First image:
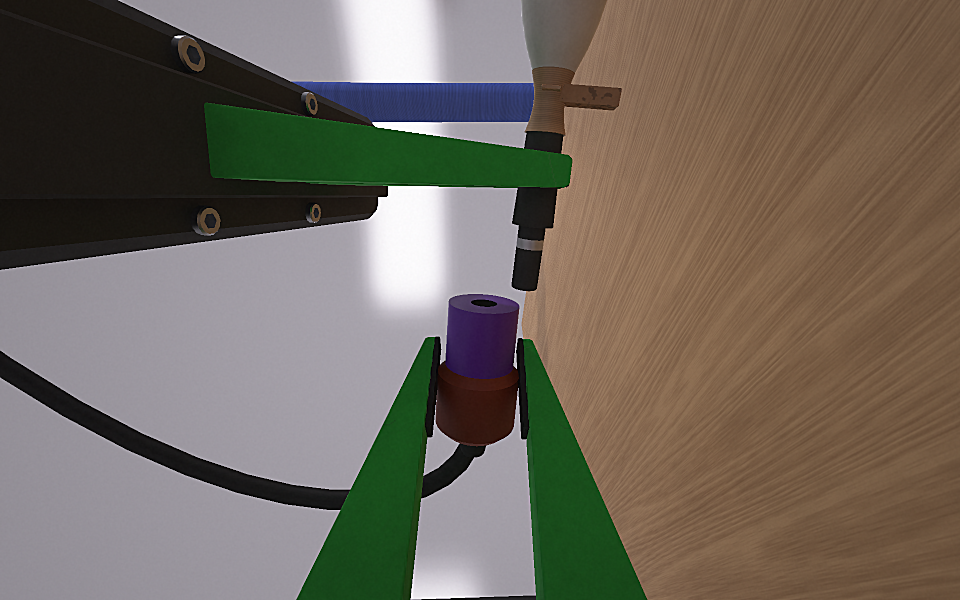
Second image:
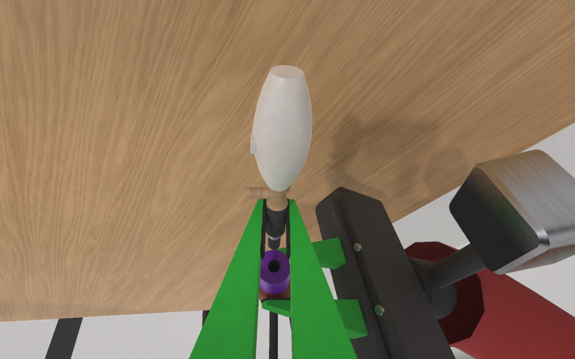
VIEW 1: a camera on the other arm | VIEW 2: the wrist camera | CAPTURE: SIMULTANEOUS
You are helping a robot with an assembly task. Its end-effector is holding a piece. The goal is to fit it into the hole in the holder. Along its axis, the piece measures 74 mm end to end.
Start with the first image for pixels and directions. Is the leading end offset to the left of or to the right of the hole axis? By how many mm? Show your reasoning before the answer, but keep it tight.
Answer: Leading end at [523, 287], hole at [484, 303]
Gap along the axis ≈ 4.1 mm
Pushed straight in, it lands at [521, 306]
Its miss has a component of 38.1 px to the right
Scale that way ≈ 4.83 px/mm
Offset = 38.1 / 4.83 = 7.9 mm
Final answer: right, 7.9 mm
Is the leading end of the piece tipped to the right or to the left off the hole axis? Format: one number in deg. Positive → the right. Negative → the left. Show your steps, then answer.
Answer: Leading end at [523, 287]
30 mm back along its center line: [545, 129]
If it were straight, that would be at [540, 129]
The difference has a component of 4.6 px to the right
At about 5.5 px/mm, that's 4.6 / 5.5 = 0.8 mm
Its tail end leans asin(0.8 / 30) = 2° that way, so its leading end points to the left
Final answer: -2
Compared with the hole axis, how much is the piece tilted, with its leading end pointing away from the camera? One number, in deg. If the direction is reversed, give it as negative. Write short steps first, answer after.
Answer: If it were straight, the piece would be seen about 77° from end-on
It's seen about 75° from end-on
Its tail end leans 77 - 75 = 2° nearer to the camera, so its leading end points further from the camera
Final answer: 2
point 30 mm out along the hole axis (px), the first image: [496, 150]
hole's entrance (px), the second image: [274, 266]
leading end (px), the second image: [273, 244]
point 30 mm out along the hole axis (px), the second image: [274, 229]
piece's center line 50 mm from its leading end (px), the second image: [280, 156]
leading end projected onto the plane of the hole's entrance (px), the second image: [273, 248]
